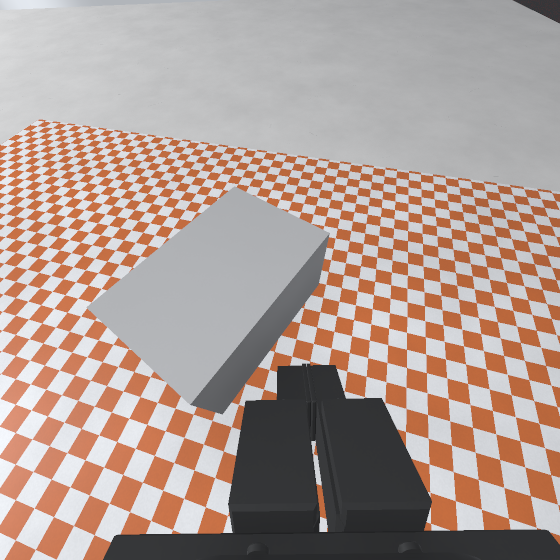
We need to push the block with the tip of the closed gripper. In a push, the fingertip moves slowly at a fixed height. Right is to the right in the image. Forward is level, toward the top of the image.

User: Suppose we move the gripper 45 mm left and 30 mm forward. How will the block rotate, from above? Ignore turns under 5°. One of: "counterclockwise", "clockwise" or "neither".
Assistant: clockwise
